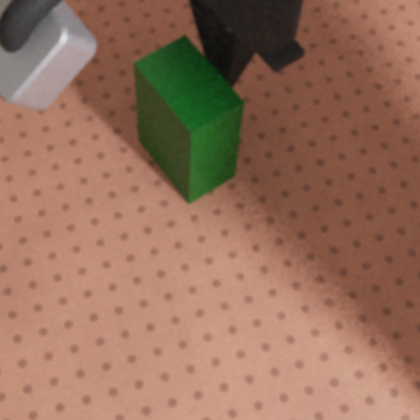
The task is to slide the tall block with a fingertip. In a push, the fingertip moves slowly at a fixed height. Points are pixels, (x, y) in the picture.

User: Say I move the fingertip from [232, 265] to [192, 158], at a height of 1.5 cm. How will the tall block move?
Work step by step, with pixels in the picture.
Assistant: In the picture, it goes mostly up.
The center of mass is at [187, 122]. Projected to the push's height, it's at [186, 144].
The push's line passes through the center of mass.
Pushing up, through the center of mass, slides it with almost no turn.
Answer: It slides along with almost no turn.
